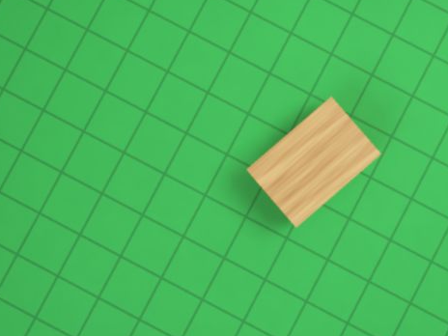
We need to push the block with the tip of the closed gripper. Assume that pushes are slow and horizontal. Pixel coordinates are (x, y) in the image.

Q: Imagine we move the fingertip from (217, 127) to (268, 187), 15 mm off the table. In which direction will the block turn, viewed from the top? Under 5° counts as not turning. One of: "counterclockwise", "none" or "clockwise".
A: counterclockwise
